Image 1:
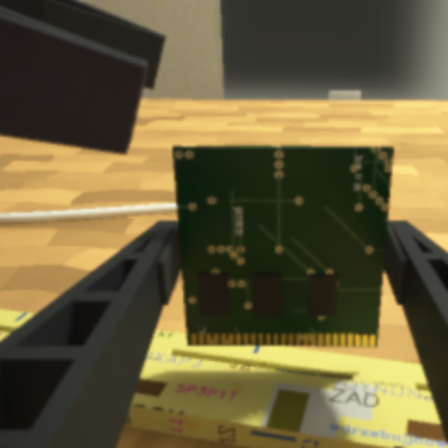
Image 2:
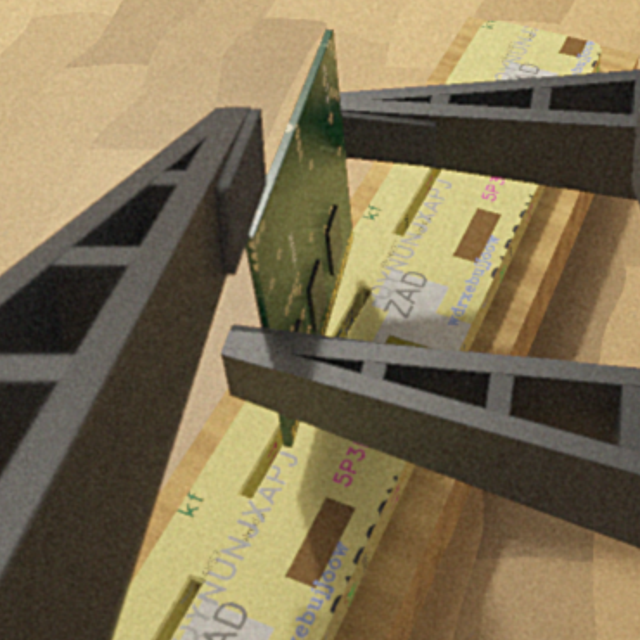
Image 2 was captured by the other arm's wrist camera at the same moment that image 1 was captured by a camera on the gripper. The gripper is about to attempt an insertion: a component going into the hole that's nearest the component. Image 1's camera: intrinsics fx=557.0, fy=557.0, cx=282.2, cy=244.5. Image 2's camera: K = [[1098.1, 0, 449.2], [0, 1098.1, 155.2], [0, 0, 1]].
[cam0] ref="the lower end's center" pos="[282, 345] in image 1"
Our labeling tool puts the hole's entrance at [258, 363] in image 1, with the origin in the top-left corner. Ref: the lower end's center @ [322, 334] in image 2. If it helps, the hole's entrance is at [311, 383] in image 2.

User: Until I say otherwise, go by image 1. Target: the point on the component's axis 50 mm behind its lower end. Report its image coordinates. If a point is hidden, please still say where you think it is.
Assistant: [283, 165]
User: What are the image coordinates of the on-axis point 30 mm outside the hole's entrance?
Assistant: [256, 266]
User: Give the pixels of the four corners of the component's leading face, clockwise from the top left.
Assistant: [190, 343], [374, 343], [375, 347], [189, 346]
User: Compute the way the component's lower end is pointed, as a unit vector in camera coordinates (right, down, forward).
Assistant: [0.00, 0.92, 0.40]
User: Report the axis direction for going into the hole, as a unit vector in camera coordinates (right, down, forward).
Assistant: [0.00, 0.92, 0.40]
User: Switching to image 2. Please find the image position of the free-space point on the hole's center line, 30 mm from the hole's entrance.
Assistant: [296, 281]
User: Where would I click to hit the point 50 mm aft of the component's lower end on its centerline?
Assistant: [295, 143]
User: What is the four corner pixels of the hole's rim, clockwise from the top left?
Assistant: [362, 286], [372, 289], [251, 498], [239, 493]
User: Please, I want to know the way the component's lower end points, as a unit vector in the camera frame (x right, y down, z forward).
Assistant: [0.01, 0.74, 0.67]
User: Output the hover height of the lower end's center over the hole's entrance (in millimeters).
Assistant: 6.9 mm
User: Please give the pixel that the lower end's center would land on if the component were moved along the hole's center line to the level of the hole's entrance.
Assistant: [324, 356]
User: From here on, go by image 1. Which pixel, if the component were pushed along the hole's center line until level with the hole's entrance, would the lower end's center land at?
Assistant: [282, 366]
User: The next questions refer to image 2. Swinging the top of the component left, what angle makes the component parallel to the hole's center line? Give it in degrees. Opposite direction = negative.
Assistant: 0
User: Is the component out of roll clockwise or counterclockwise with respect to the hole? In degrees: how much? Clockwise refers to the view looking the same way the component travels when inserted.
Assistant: Counterclockwise, 13°
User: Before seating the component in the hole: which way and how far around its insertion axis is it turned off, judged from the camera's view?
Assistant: counterclockwise 13°
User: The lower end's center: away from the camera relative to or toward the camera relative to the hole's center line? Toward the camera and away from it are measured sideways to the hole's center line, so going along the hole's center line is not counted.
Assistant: Away
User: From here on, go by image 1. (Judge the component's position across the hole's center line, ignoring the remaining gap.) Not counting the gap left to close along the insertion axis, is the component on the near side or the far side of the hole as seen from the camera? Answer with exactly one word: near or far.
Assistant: near
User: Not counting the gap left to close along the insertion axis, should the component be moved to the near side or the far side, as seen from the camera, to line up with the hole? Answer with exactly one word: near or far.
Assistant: far
